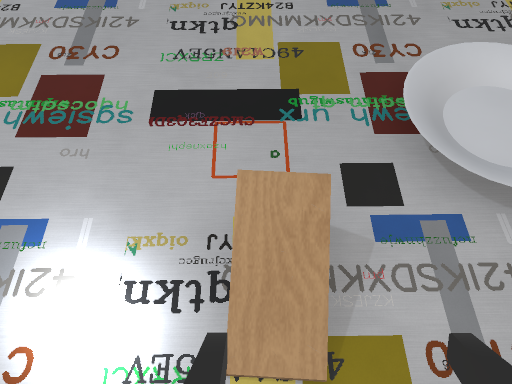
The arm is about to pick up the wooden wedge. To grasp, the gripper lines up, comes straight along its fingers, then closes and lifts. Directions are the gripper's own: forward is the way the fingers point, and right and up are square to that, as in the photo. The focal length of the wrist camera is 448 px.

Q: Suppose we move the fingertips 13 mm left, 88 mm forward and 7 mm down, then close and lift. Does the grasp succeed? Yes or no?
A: Yes

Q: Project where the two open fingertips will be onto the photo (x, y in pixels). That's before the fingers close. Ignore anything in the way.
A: (214, 264) and (354, 264)

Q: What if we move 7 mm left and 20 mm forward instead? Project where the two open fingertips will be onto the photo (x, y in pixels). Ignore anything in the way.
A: (212, 315) and (408, 316)

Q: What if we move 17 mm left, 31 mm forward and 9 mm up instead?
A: (191, 280) and (376, 281)

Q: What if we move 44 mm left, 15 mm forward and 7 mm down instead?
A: (113, 338) and (312, 338)
